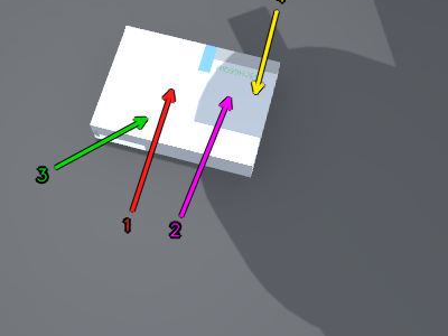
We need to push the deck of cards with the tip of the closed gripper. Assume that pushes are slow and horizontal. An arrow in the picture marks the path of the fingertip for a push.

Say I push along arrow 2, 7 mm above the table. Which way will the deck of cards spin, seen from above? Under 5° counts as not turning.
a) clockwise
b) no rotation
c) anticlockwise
c
